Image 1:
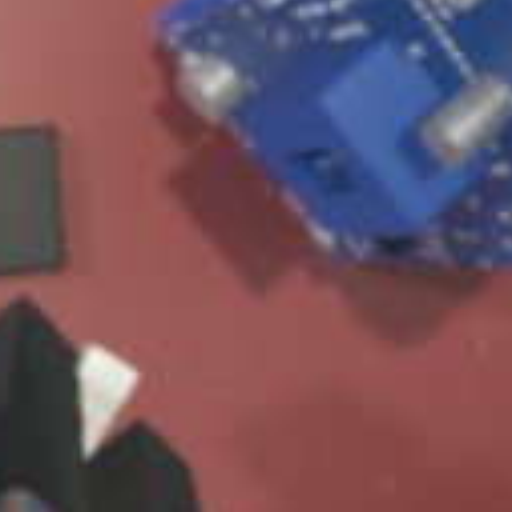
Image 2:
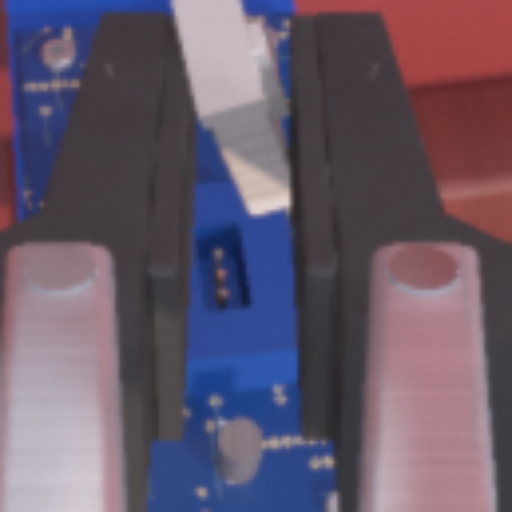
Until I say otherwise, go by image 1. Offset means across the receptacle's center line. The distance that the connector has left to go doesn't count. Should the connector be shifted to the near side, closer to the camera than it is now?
No
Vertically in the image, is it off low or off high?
High
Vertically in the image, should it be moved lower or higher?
Lower
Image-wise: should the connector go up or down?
Down
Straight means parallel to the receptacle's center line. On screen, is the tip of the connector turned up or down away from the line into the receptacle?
up
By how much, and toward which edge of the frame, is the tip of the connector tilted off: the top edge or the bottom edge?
16° toward the top edge
